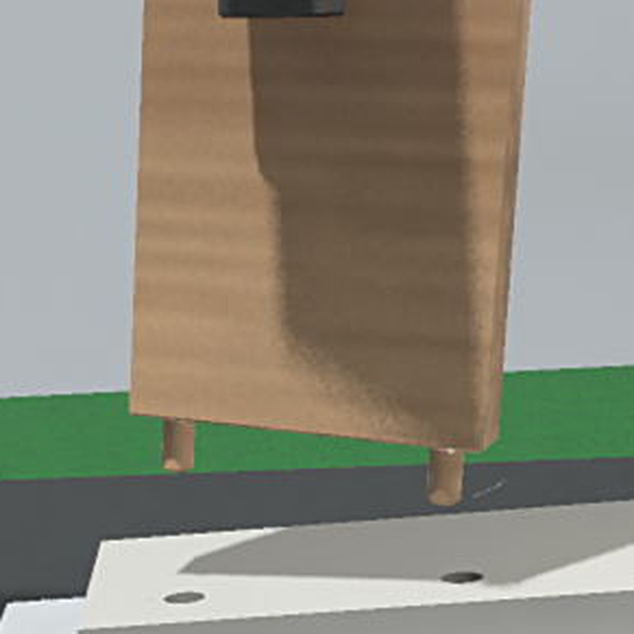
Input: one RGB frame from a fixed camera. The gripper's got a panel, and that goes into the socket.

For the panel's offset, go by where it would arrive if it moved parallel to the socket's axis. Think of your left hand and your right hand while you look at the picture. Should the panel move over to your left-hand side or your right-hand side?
It should move over to the right-hand side.
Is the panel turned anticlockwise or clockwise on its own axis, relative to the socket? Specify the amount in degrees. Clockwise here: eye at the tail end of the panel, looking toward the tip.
18 degrees clockwise
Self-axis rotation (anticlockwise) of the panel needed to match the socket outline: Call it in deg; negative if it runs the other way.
18
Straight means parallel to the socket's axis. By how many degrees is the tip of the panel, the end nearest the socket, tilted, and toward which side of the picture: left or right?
8° to the left
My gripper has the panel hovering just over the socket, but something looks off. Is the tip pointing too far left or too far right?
Too far left.
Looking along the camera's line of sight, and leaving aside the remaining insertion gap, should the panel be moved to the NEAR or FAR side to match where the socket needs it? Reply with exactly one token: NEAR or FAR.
NEAR
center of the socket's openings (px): (321, 587)
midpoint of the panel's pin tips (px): (306, 486)
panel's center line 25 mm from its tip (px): (317, 281)
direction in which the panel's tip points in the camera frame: [-0.02, 0.97, 0.22]
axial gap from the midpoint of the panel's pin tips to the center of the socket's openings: 12.3 mm
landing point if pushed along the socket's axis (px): (314, 583)
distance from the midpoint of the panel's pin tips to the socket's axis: 2.5 mm
